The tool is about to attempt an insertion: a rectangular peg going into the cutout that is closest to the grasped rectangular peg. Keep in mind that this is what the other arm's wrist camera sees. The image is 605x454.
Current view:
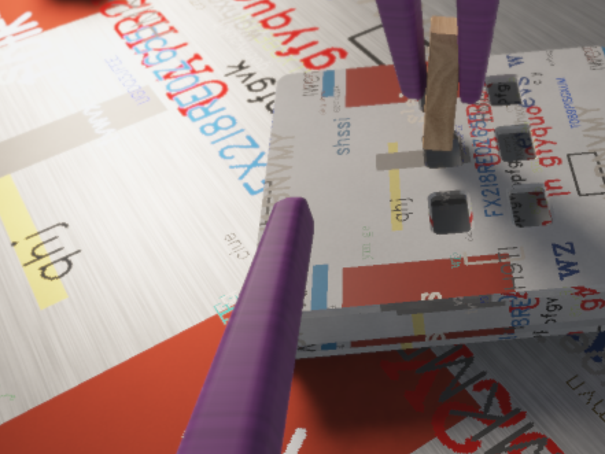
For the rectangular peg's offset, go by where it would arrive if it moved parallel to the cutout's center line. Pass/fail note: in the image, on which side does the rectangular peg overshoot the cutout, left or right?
Left
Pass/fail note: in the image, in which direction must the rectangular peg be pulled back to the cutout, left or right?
Right
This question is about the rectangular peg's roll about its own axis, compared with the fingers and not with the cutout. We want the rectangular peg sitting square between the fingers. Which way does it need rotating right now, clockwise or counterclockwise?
It needs rotating clockwise, by 12°.
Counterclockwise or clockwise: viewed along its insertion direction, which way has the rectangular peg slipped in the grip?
It has slipped counterclockwise in the grip.
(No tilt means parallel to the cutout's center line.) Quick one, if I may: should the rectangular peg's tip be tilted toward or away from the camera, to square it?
Away
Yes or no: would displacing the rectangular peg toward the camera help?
Yes
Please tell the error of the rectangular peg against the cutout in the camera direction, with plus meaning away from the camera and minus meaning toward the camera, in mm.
+2.0 mm
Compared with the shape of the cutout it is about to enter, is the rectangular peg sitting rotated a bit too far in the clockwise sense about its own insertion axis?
Yes
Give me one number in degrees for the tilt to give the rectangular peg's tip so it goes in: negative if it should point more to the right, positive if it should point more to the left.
-8°
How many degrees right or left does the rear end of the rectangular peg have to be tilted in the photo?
8° left.
